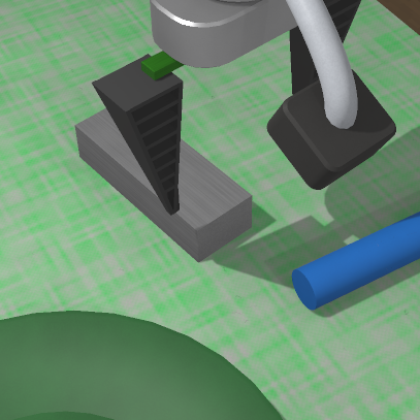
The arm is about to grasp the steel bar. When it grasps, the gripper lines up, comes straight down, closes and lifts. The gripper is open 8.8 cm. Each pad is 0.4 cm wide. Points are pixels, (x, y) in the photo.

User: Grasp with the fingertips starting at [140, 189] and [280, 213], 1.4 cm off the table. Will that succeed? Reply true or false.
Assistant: false
